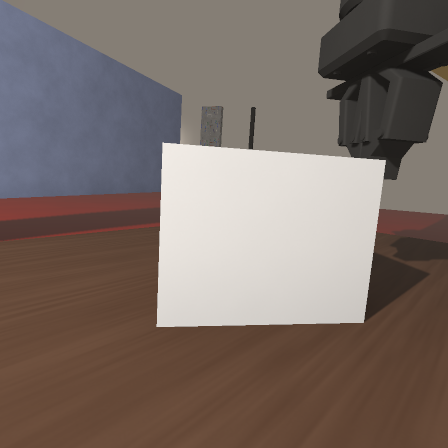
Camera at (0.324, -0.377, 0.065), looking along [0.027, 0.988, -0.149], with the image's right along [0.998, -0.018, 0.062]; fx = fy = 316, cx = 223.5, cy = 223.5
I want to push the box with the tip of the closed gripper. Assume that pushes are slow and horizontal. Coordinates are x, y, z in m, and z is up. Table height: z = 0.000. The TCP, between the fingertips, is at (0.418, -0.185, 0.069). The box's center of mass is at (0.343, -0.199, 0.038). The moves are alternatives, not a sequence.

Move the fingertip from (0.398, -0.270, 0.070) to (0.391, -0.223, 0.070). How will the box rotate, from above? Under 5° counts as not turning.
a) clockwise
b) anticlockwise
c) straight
b

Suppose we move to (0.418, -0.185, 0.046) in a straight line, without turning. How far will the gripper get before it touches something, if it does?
All the way

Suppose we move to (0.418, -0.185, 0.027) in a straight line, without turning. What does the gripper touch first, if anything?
Nothing
